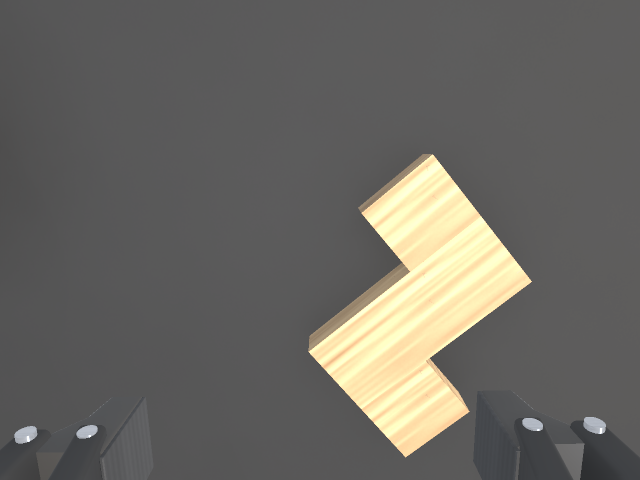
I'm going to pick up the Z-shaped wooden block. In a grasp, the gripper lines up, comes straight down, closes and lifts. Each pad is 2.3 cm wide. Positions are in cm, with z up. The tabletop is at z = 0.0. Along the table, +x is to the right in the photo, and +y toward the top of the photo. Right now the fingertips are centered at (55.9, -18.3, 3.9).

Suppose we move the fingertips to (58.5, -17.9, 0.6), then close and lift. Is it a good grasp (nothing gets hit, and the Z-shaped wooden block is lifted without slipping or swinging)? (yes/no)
yes

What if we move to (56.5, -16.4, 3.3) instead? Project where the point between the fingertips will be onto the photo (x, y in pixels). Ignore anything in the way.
(332, 359)

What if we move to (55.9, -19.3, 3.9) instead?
(312, 458)

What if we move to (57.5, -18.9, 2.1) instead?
(360, 410)
